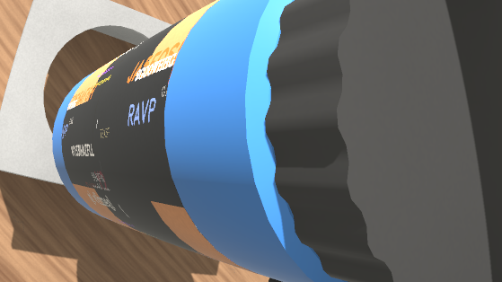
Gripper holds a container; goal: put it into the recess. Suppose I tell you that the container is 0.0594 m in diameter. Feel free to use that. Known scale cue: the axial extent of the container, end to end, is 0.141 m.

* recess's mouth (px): [114, 97]
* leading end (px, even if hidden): [126, 143]
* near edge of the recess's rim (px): [43, 99]
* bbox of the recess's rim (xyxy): [44, 25, 178, 170]
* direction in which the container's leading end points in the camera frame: [-0.61, 0.06, 0.79]
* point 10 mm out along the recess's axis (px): [122, 96]
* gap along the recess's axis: 21.4 mm
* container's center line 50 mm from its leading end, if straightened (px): [186, 147]
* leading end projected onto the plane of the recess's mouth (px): [109, 141]

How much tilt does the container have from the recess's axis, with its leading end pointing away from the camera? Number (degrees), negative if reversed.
1

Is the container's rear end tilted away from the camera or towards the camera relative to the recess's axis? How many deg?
towards, 1 degree

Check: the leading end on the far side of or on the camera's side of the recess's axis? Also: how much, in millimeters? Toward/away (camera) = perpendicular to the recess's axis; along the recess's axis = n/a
camera's side, 3.1 mm

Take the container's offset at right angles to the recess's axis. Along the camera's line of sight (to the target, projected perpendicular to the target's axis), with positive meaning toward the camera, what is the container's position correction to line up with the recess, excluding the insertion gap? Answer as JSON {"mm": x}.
{"mm": -3.1}

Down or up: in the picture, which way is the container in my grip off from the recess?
down

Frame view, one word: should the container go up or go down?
up

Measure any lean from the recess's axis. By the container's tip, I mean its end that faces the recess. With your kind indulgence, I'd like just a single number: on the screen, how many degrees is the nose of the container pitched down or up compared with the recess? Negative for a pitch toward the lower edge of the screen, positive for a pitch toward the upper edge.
-3°

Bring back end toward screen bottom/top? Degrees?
Toward screen bottom, 3°
